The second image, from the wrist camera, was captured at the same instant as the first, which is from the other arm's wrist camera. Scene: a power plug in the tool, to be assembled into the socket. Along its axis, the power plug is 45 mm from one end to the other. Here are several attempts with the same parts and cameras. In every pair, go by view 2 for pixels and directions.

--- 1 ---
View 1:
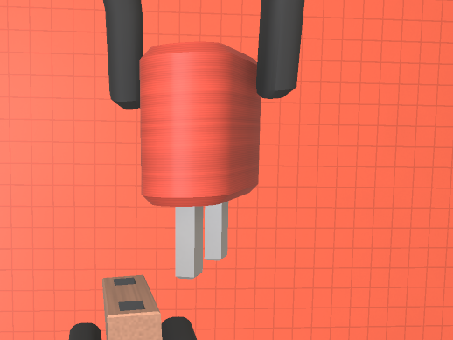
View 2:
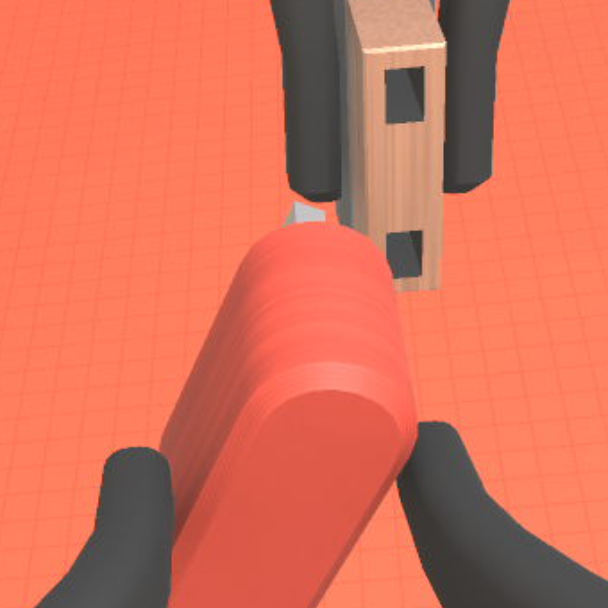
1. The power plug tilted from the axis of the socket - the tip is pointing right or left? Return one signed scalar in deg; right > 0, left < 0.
+2
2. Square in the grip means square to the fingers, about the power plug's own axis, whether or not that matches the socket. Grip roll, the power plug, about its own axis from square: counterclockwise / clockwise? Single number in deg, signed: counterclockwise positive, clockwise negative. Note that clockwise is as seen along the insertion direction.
-25
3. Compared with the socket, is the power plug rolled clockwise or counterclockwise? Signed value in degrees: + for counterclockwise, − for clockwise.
-26
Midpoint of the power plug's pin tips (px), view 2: (266, 293)

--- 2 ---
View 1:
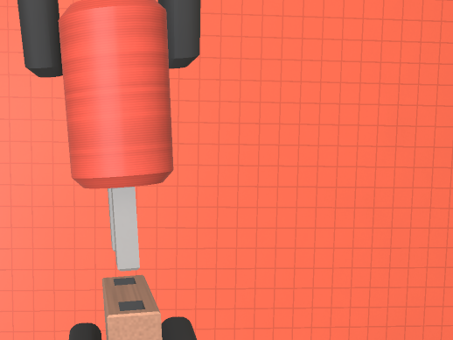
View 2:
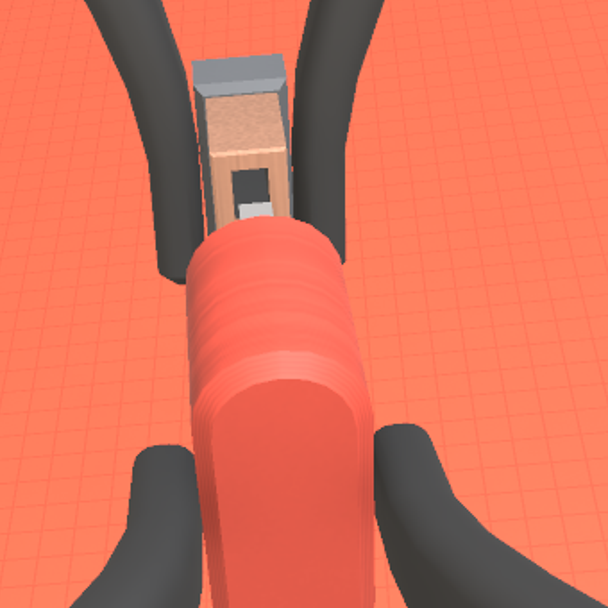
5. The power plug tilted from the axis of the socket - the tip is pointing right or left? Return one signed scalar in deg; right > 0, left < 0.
0
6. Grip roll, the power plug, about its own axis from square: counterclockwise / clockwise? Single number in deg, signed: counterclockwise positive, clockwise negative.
0
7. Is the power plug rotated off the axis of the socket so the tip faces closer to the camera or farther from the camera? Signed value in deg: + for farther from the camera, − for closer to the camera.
0
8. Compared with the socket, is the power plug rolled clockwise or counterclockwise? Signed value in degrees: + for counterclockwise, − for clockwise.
0
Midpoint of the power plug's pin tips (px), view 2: (261, 298)
